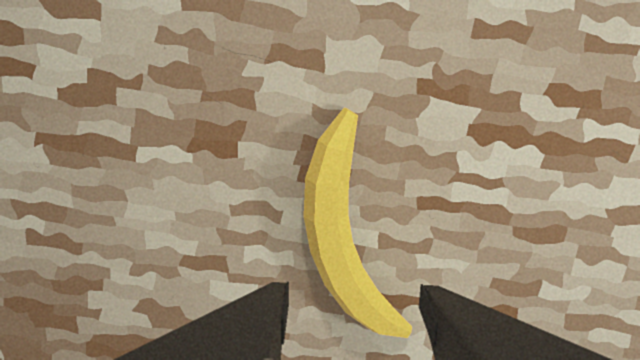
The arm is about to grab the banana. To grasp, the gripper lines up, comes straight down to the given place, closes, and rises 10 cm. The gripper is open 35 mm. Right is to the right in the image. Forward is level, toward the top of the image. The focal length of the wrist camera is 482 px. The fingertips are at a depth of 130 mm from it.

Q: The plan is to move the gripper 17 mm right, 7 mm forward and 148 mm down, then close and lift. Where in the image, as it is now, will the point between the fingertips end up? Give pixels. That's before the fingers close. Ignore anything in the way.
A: (367, 148)

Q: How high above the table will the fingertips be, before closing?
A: 10 mm

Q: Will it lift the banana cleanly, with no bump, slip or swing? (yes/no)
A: no
